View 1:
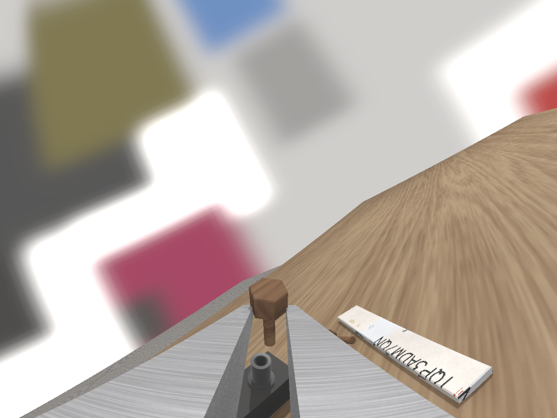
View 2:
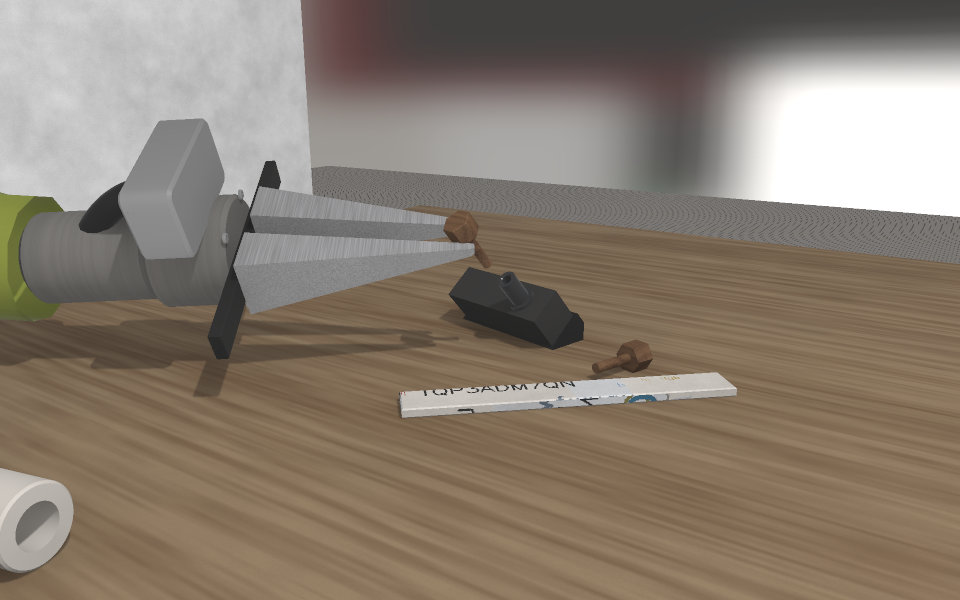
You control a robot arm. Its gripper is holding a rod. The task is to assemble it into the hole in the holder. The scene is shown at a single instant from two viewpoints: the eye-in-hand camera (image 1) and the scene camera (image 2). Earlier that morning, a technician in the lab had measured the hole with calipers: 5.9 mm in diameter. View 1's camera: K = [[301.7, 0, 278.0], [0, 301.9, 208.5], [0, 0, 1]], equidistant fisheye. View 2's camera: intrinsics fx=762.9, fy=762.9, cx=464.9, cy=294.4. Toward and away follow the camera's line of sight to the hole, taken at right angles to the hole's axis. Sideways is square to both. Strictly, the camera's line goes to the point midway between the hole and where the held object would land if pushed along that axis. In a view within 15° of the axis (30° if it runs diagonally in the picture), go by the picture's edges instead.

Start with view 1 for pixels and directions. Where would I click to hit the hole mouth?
(260, 360)

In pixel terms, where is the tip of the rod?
(269, 342)

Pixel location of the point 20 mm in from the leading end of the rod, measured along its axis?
(268, 312)

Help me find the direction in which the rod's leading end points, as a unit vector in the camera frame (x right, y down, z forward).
[0.00, 0.90, 0.44]

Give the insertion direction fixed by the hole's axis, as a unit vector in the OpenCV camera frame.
[-0.02, 0.90, 0.44]

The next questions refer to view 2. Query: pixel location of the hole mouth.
(506, 279)

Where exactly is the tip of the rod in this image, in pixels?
(487, 264)

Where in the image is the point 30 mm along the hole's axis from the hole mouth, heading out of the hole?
(478, 242)

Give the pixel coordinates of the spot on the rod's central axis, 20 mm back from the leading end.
(468, 238)

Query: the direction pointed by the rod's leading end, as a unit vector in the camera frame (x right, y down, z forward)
[0.49, 0.63, 0.60]

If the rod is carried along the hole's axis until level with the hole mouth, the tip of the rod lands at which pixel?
(503, 286)

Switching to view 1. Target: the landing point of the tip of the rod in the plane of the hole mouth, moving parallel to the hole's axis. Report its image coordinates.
(269, 363)

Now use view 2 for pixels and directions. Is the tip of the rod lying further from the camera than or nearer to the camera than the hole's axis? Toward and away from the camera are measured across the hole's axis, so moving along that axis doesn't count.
Nearer

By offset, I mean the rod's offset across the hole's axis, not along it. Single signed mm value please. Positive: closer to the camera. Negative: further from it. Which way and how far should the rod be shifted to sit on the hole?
-3.4

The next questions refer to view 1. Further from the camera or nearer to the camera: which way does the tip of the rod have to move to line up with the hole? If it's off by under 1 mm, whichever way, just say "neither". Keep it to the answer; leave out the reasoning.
Further
